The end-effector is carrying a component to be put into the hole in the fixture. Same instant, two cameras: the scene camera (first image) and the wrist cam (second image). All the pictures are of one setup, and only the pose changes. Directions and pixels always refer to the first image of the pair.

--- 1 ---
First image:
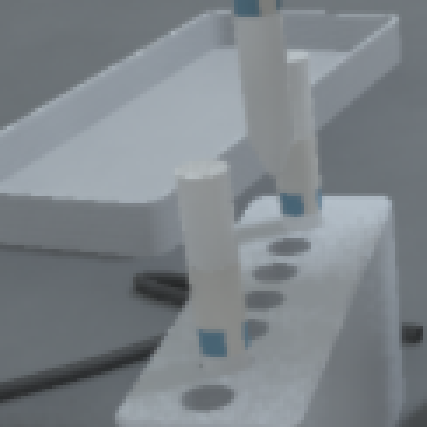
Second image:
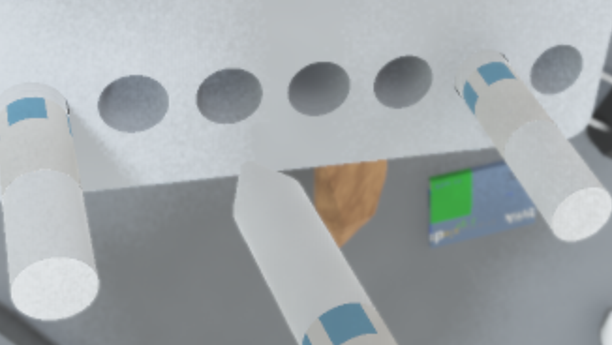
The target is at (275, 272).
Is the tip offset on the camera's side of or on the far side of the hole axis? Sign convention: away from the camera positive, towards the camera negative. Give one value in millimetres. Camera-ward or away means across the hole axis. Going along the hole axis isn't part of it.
1

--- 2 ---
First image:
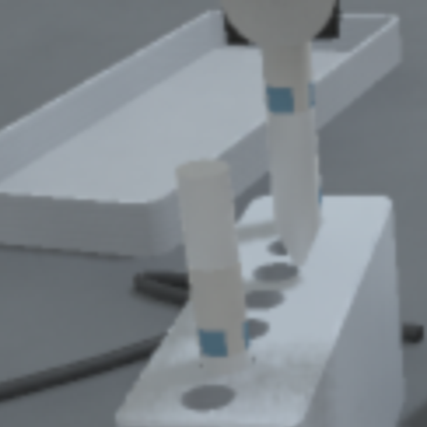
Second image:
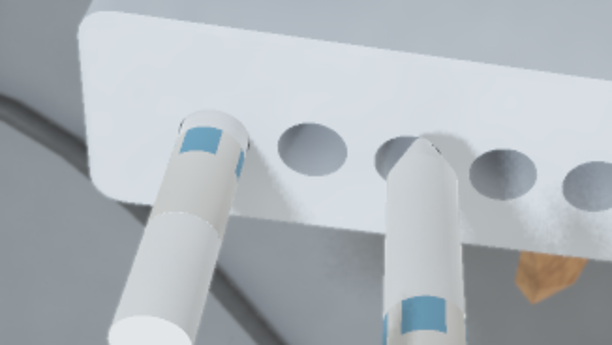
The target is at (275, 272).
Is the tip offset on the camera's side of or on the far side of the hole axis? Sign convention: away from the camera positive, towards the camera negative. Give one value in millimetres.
-3

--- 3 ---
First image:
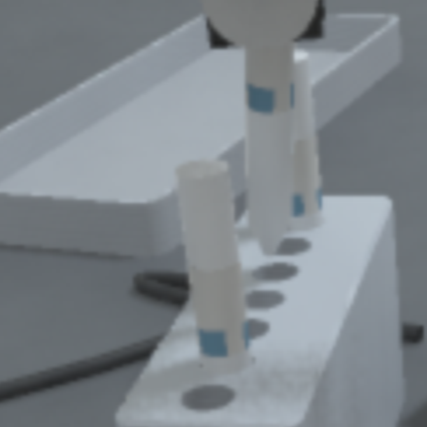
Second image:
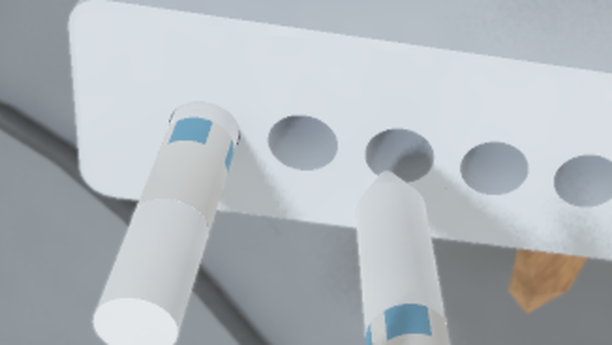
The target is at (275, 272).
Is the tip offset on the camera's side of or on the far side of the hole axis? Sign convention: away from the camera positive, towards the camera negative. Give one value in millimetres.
2
